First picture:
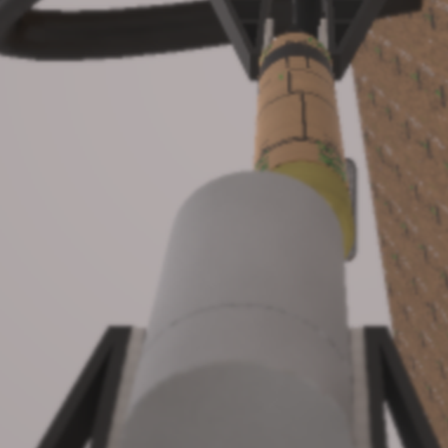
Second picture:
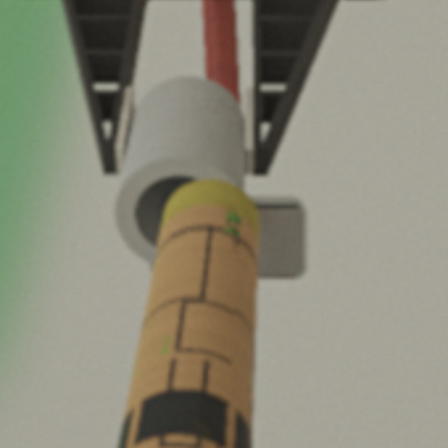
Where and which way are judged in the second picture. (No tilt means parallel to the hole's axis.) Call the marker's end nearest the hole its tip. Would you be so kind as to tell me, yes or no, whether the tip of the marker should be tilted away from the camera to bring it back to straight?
No
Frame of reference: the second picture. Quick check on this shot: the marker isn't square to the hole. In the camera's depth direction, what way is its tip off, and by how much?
Away from the camera, 2°
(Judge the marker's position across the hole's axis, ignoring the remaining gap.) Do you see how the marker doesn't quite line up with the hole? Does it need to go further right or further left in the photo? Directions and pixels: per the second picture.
It needs to go further left.
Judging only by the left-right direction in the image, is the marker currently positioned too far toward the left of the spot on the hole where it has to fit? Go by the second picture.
No
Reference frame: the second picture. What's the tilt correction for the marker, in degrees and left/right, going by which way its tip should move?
2° left
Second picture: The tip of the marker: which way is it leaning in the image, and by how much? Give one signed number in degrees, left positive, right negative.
-2°
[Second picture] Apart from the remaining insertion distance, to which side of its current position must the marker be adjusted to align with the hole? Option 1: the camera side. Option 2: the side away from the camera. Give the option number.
2
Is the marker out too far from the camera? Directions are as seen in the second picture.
No
